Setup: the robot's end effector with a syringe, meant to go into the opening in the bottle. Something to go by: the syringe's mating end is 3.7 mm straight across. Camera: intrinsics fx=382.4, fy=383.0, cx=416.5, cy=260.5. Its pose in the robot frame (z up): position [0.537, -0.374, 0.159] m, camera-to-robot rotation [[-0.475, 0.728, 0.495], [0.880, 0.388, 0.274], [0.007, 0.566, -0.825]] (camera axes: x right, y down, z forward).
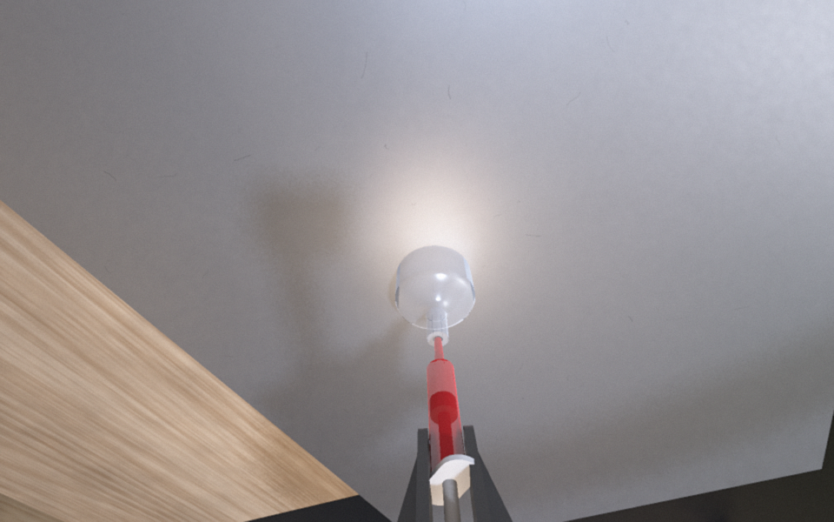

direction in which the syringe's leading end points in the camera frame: [0.00, -0.44, 0.90]
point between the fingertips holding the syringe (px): (445, 432)
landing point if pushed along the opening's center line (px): (437, 334)
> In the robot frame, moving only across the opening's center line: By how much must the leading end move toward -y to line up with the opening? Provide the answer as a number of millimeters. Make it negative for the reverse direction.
-1.5
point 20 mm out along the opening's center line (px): (440, 378)
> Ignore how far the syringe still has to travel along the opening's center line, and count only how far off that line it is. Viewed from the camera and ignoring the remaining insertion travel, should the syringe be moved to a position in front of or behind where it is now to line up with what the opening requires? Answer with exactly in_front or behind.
behind
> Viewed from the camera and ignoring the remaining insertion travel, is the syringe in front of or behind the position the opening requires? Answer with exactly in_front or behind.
in_front
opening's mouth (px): (438, 339)
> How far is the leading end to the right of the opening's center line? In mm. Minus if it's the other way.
-0.1
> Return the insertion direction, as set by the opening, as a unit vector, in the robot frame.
[0.00, 0.00, -1.00]
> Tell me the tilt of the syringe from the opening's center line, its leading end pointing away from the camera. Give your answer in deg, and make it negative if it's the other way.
8
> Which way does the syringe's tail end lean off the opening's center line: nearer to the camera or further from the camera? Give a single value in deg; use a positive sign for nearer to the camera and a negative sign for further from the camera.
8
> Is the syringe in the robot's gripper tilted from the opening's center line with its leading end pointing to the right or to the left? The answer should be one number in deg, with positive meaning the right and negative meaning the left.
0
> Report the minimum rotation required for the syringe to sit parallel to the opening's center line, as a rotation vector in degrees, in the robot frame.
[-4, 7, 0]
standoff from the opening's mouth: 2.8 mm
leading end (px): (437, 339)
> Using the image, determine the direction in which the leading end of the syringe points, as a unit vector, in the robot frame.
[0.12, 0.07, -0.99]
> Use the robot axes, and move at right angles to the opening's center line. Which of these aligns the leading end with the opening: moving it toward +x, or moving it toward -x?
+x
